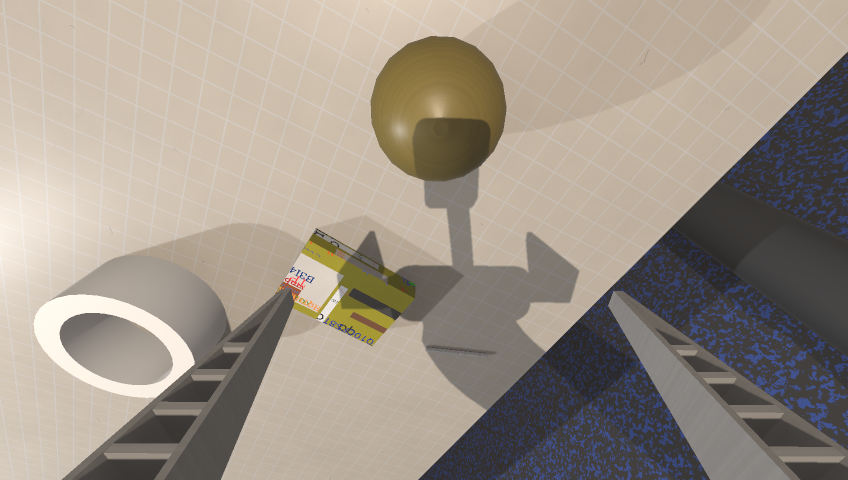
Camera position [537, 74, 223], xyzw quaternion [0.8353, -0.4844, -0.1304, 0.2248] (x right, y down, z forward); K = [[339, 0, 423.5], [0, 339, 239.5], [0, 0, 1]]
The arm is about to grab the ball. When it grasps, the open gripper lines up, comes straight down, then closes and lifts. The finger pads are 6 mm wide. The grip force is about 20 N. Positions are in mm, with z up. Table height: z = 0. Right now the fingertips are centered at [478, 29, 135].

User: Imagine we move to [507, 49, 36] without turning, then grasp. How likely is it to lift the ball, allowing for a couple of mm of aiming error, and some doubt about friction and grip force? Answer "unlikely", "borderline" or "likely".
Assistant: likely

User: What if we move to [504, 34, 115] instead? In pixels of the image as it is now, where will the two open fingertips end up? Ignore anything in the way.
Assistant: [322, 205] and [627, 207]

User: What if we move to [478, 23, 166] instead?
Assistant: [276, 384] and [686, 386]

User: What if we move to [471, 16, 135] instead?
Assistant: [322, 325] and [623, 327]

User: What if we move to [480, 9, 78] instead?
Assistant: [373, 234] and [588, 236]

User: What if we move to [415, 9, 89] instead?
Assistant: [318, 334] and [512, 335]

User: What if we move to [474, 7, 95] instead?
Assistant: [367, 266] and [599, 267]

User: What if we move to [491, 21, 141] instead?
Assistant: [325, 292] and [670, 294]

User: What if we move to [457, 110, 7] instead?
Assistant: [224, 138] and [394, 139]
